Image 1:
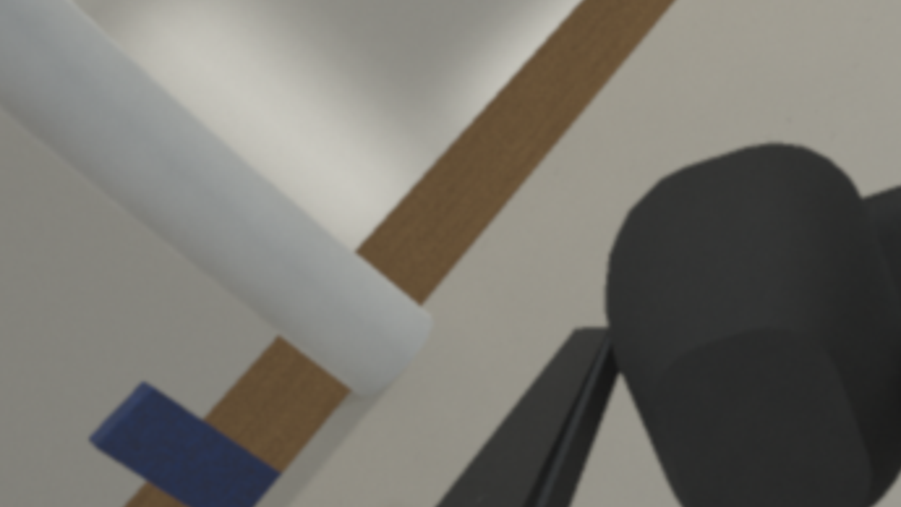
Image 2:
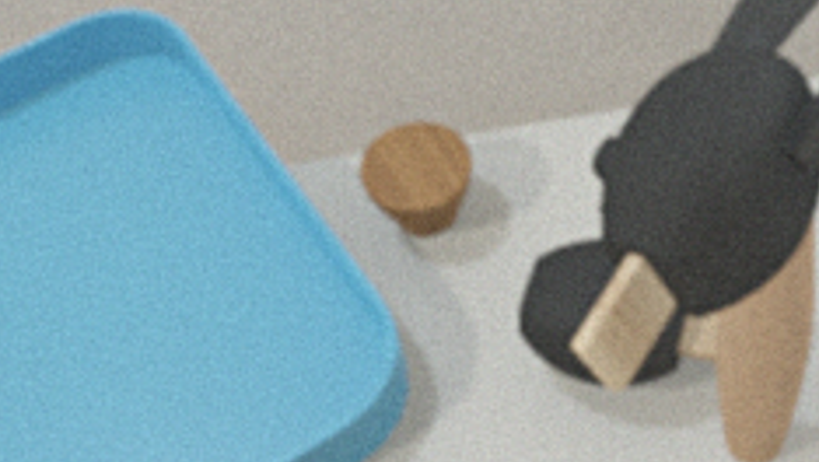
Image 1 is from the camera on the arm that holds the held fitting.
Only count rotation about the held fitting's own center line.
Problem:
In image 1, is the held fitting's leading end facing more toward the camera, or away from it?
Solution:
away
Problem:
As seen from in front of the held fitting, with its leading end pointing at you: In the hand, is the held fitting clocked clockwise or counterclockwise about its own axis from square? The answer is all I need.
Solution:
clockwise
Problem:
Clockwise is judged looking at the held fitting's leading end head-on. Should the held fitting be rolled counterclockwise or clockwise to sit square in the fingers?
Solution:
counterclockwise
